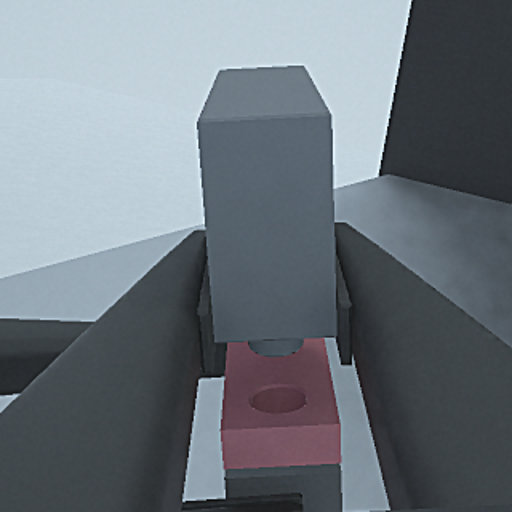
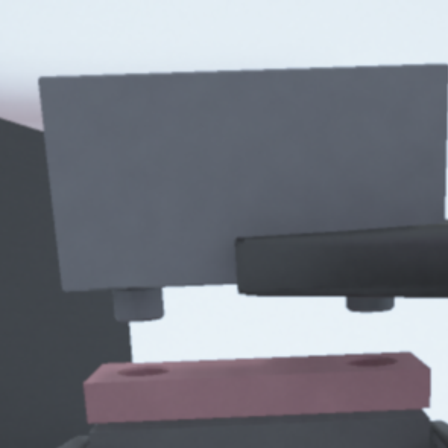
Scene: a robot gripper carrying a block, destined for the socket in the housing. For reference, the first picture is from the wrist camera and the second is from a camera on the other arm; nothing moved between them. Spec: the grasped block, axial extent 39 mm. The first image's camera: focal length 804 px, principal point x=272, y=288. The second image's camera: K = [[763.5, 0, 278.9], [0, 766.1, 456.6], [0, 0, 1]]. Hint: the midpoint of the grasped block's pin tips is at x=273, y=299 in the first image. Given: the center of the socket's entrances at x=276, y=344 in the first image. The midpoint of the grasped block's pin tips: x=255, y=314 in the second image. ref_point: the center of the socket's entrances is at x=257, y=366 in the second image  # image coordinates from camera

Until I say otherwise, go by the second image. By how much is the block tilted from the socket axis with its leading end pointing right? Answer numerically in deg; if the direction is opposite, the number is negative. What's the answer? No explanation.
0
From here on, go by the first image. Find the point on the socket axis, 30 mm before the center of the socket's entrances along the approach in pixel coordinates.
x=268, y=190
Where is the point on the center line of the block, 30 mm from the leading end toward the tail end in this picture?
x=265, y=137
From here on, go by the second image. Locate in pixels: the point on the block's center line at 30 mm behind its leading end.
x=247, y=135
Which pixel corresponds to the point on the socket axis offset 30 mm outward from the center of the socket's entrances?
x=250, y=193
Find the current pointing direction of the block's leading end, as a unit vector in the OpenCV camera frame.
[0.04, 0.95, 0.29]
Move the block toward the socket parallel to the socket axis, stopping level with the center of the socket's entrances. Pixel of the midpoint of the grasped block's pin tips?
x=257, y=366
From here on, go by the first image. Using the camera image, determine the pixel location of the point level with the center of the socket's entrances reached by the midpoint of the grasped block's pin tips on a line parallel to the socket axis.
x=276, y=344
